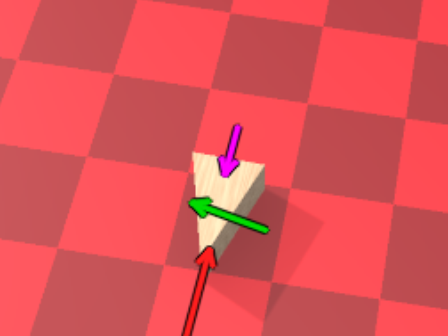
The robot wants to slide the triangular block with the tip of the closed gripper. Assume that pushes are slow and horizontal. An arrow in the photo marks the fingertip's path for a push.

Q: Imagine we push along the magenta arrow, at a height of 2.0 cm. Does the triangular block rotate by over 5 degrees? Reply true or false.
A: false
